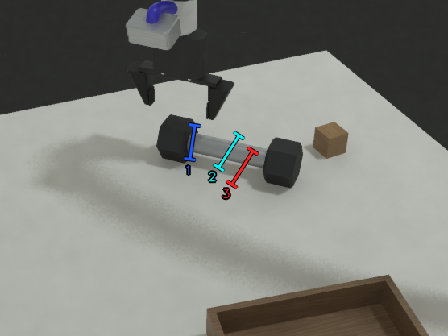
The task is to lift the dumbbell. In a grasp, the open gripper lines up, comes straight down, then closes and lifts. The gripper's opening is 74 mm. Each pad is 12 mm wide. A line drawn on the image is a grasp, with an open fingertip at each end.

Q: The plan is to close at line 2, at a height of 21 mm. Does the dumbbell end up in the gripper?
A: Yes
